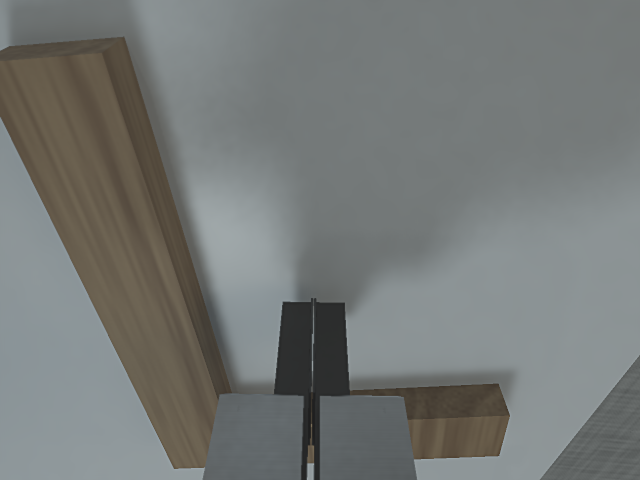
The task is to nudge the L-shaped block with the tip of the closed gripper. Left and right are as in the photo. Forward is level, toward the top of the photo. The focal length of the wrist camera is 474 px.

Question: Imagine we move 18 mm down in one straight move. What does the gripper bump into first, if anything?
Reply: The table
